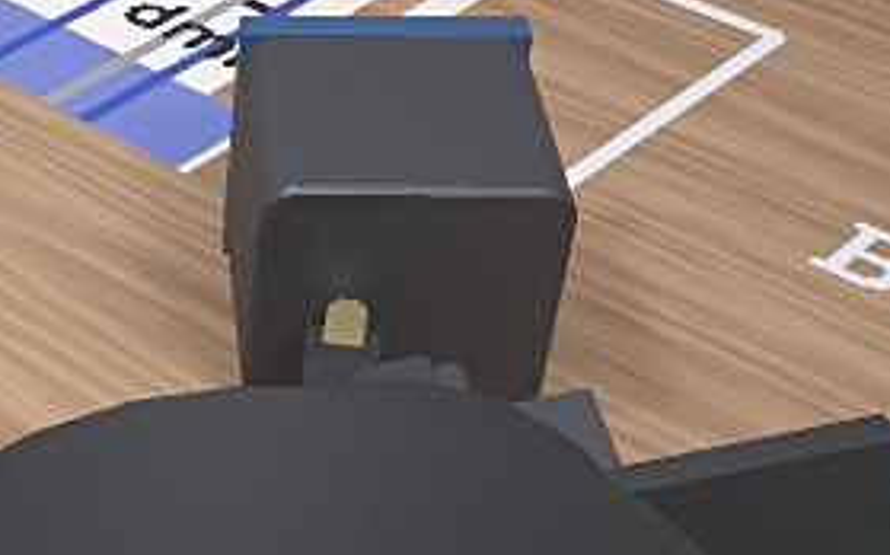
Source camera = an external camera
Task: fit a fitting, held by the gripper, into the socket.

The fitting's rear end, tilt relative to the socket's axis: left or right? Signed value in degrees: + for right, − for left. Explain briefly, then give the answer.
Tip at (348, 304)
10 mm back along its center line: (340, 358)
If it were straight, that would be at (357, 355)
The difference has a component of 17.7 px left
At about 8.74 px/mm, that's 17.7 / 8.74 = 2.0 mm
Its rear end leans asin(2.0 / 10) = 12° that way, so its tip points right
Answer: -12
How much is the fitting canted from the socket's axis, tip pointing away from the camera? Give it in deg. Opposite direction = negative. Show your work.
If it were straight, the fitting would be seen about 38° from end-on
It's seen about 40° from end-on
Its rear end leans 40 - 38 = 2° farther from the camera, so its tip points closer to the camera
Answer: -2
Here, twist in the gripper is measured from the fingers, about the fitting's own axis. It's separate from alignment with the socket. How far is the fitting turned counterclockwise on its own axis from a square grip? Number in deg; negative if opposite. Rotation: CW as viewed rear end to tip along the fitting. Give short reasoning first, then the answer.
Across its tip, its midline runs from (339, 303) to (358, 305)
Square in the fingers, that would run from (339, 305) to (358, 303)
So it's rolled about 17° clockwise
Answer: -17
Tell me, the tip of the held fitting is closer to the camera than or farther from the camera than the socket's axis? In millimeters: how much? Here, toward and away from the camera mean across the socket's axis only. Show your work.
Tip at (348, 304), socket at (344, 316)
Gap along the axis ≈ 0.4 mm
Pushed straight in, it lands at (348, 302)
Its miss has a component of 13.2 px closer to the camera
Scale that way ≈ 6.49 px/mm
Offset = 13.2 / 6.49 = 2.0 mm
Answer: 2.0 mm closer
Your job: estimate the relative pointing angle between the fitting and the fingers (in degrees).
28
